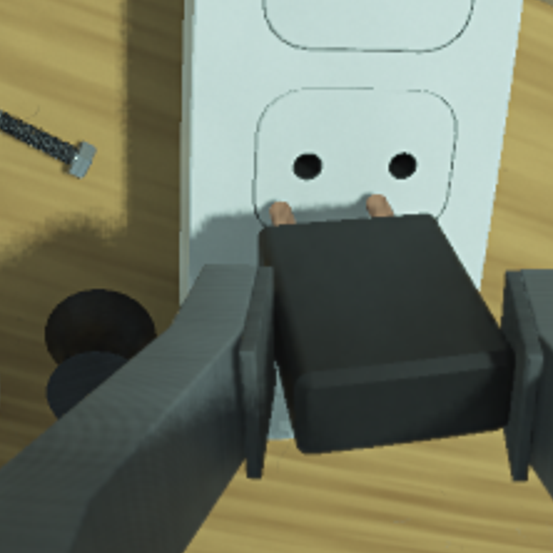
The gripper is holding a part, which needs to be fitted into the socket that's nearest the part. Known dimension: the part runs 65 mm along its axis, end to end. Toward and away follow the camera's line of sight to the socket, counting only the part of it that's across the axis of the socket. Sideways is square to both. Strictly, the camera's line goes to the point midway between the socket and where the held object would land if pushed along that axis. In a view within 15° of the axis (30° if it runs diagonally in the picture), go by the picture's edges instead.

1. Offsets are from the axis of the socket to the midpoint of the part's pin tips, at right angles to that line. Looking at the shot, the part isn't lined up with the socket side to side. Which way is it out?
Left
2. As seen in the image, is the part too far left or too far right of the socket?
Too far left
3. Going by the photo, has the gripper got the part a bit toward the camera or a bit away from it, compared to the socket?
A bit away from the camera, 4 mm.
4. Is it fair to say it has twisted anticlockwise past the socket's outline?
Yes
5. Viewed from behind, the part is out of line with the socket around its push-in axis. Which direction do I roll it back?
Clockwise
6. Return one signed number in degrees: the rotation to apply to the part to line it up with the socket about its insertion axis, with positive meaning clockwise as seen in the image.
4
